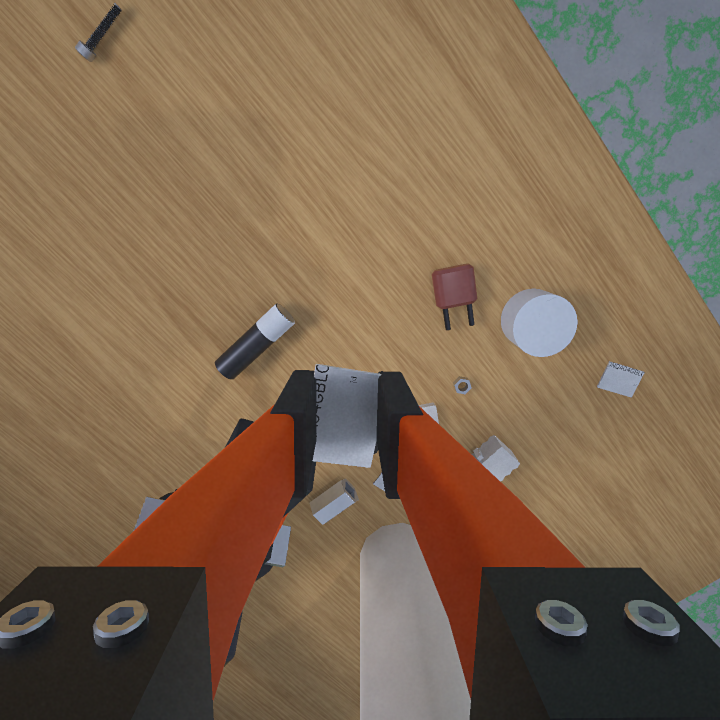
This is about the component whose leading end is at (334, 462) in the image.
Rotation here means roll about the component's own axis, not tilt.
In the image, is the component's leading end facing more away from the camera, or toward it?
away
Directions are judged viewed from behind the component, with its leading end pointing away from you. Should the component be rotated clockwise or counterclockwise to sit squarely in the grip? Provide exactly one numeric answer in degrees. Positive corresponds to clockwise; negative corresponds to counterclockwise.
7.6
